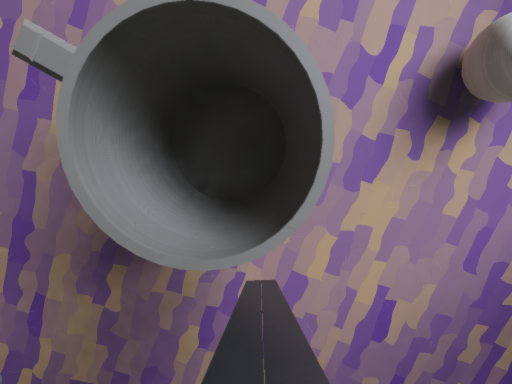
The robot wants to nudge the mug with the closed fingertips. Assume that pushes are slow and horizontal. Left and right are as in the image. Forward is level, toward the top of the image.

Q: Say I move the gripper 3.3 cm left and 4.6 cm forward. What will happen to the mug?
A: It slides, and turns clockwise by about 15° (seen from above).
